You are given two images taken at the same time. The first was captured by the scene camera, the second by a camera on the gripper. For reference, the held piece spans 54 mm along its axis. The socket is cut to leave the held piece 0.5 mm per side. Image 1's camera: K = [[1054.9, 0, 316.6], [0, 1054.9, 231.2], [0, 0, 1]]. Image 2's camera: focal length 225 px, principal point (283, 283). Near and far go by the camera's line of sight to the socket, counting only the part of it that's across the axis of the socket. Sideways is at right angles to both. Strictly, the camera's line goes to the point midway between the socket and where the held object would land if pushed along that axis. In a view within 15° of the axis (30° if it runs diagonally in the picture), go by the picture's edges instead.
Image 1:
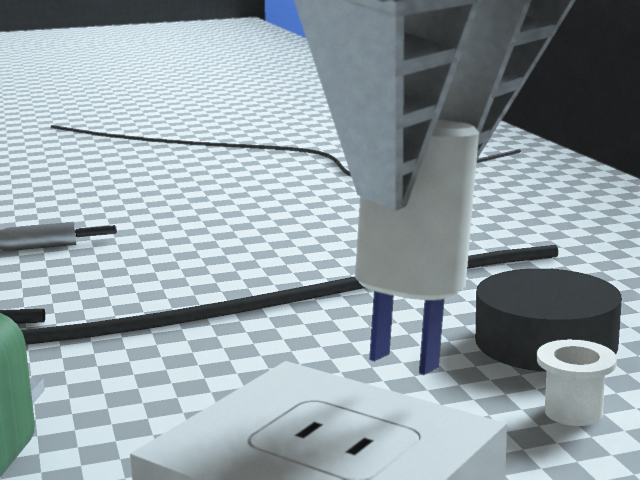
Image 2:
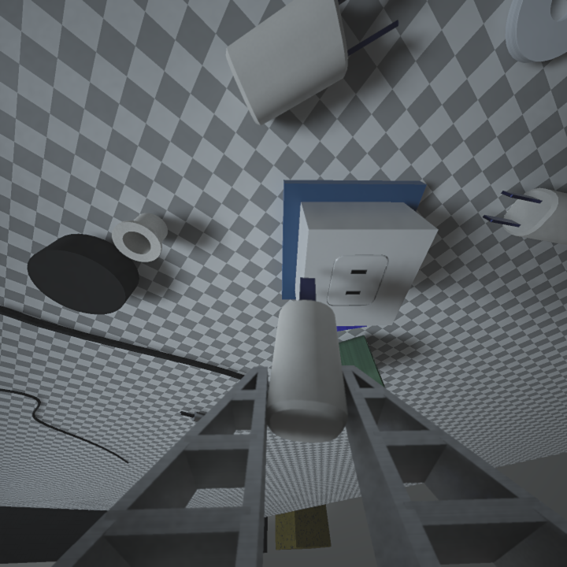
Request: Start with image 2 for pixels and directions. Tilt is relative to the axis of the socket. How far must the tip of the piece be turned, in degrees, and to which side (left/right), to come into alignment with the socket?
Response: 6 degrees, left
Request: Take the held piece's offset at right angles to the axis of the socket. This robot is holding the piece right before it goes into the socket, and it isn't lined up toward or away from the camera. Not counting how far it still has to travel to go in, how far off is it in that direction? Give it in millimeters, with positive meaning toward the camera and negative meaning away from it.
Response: +11.1 mm
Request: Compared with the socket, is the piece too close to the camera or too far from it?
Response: Too close
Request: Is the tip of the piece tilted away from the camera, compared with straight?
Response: Yes
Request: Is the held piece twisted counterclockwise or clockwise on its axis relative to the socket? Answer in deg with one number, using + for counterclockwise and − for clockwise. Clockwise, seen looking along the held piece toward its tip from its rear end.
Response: 0
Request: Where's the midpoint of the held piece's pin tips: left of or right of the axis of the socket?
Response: left
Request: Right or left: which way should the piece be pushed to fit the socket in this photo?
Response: It should be pushed to the right.
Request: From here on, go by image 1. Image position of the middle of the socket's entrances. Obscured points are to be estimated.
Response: (333, 438)
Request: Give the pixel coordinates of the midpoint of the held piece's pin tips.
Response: (403, 365)
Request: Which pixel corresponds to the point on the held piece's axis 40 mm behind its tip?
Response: (417, 187)
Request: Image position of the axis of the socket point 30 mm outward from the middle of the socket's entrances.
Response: (330, 302)
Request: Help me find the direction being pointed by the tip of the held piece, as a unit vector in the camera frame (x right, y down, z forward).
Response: [-0.05, 0.98, 0.21]
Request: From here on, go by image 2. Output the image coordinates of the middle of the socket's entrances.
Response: (355, 282)
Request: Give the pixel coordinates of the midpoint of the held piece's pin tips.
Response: (306, 290)
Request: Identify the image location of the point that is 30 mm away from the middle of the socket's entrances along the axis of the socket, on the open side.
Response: (379, 333)
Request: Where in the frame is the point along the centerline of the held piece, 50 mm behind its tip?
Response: (305, 411)
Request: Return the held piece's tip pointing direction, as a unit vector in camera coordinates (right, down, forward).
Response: [0.09, -0.62, 0.78]
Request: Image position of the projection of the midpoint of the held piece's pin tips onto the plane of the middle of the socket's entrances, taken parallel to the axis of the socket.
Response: (304, 279)
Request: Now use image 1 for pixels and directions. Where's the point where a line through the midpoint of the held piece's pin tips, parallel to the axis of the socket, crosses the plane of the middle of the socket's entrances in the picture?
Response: (403, 395)
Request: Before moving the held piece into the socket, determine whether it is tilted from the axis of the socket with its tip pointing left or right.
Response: left
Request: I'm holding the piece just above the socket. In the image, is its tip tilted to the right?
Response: No
